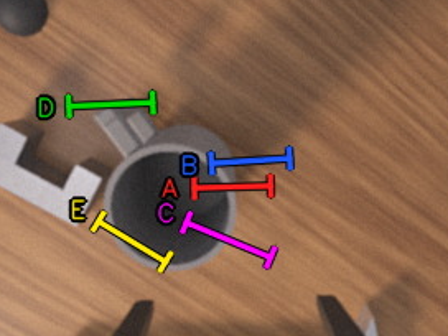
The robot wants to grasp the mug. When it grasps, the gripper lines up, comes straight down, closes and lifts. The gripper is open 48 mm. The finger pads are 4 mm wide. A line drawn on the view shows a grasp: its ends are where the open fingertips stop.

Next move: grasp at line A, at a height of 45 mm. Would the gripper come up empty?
No
